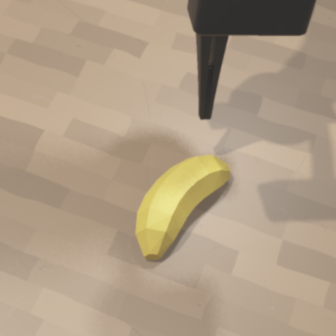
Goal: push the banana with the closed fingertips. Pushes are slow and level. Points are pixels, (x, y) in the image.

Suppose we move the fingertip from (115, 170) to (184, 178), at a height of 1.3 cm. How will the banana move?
It slides, and turns clockwise by about 25° (seen from above).
